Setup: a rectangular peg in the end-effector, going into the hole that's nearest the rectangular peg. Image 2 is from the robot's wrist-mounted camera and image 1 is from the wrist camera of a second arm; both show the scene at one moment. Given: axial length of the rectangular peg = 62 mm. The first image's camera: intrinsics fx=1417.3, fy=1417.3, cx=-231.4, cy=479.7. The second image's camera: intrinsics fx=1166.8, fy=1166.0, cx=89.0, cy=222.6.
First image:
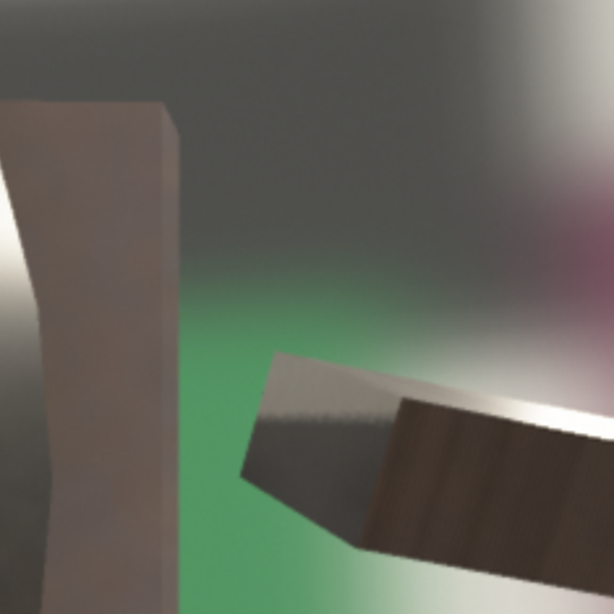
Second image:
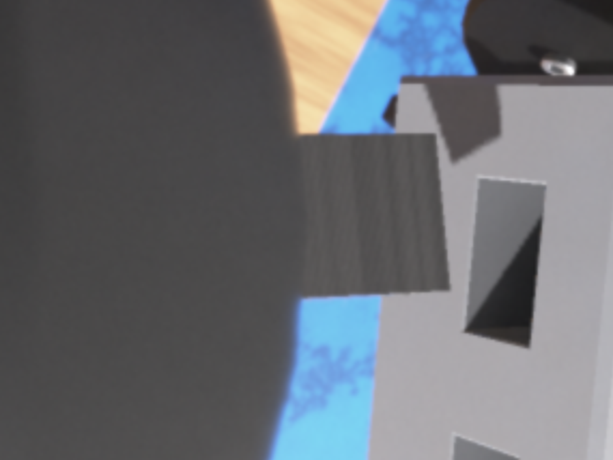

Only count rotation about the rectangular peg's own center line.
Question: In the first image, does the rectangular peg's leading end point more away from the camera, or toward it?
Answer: toward
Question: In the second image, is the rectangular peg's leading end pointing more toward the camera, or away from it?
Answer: away
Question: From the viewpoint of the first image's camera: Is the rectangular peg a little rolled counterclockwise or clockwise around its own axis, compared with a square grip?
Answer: clockwise
